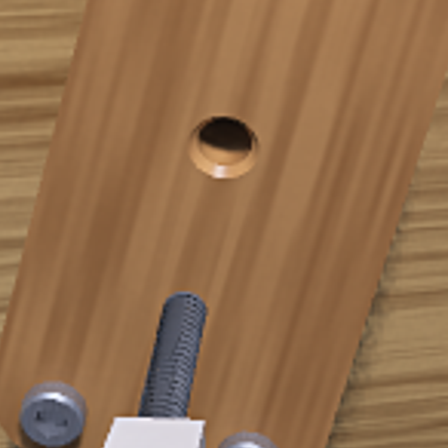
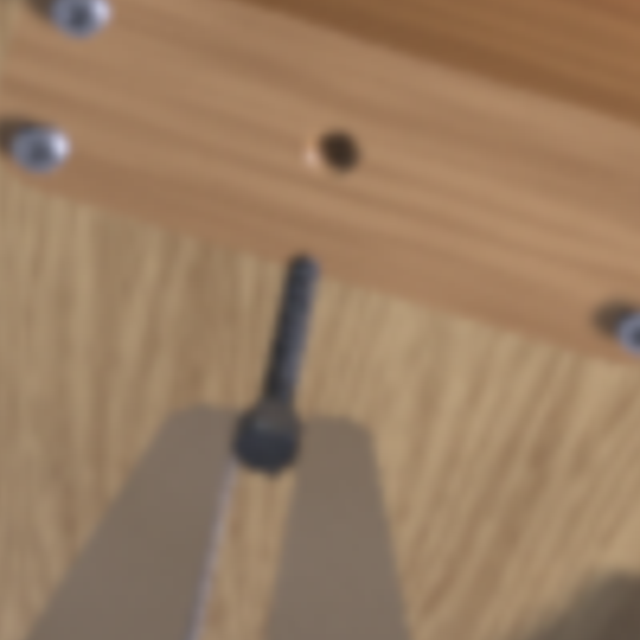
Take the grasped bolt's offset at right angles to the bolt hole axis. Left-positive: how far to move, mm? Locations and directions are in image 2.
-1 mm
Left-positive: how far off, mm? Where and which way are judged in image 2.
1 mm
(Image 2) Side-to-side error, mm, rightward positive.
-1 mm
